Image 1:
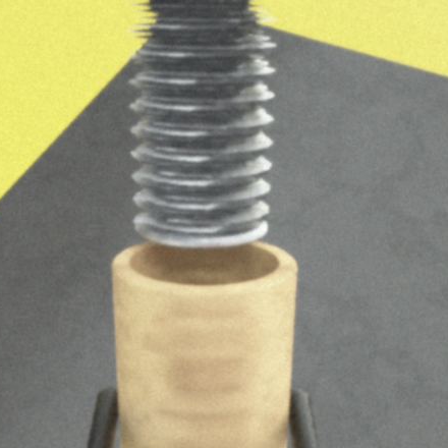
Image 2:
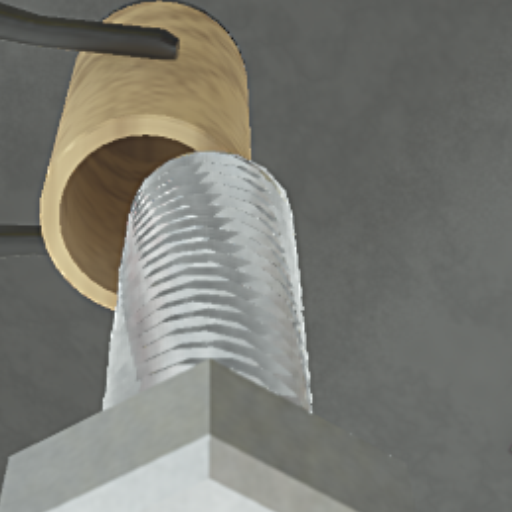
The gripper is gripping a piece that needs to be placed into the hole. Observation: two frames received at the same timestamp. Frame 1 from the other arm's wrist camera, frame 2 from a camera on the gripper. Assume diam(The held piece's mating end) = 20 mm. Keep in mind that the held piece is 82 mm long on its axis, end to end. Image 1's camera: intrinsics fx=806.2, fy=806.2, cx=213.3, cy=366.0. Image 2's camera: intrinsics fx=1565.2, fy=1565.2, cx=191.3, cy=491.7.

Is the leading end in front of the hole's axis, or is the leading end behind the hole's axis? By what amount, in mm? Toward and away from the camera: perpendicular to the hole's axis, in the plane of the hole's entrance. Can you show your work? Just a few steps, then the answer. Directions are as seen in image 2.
Image 2: leading end at (210, 226), hole at (146, 219)
Image 1: leading end at (201, 231), hole at (204, 260)
Let g be the gap along the axis, d the offset away from image 2's camera, and s the offset to the right in image 2
s ≈ 7.6 mm
In image 2 it looks 0.0 mm out along the axis: 0.38 g + 0.92 d - 0.05 s = 0.0
In image 1 it looks 4.3 mm out along the axis: 0.95 g + 0.31 s = 4.3
Solving: g = 2.0 mm, d = -0.4 mm
=> In front, 0.4 mm
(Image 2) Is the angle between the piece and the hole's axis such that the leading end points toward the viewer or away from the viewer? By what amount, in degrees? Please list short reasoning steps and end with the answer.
Leading end at (210, 226)
50 mm back along its center line: (207, 439)
If it were straight, that would be at (207, 439)
The difference has a component of 0.0 px toward the viewer
At about 9.44 px/mm, that's 0.0 / 9.44 = 0.0 mm
Its rear end leans asin(0.0 / 50) = 0° that way
=> 0°
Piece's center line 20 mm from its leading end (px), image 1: (202, 88)
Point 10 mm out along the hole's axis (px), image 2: (143, 253)
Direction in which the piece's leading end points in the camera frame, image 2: [0.01, -0.53, 0.85]
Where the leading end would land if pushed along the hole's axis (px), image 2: (210, 219)
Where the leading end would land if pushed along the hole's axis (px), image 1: (201, 244)
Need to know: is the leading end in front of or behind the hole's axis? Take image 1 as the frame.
Behind
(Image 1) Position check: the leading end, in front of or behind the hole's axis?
Behind
